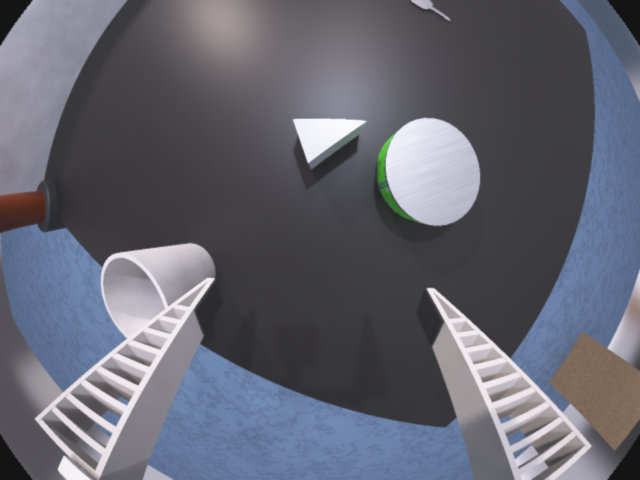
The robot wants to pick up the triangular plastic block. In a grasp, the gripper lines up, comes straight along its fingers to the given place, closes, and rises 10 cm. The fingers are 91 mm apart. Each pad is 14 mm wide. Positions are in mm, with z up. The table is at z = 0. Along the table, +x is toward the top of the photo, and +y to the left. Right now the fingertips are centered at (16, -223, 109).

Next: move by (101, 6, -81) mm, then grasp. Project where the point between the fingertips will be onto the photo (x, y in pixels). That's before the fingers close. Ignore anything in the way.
(314, 123)

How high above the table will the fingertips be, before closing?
28 mm

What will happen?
It's held firmly, and lifts cleanly.

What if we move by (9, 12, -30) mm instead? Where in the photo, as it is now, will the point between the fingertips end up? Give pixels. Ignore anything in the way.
(299, 261)

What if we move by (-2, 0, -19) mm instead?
(320, 286)
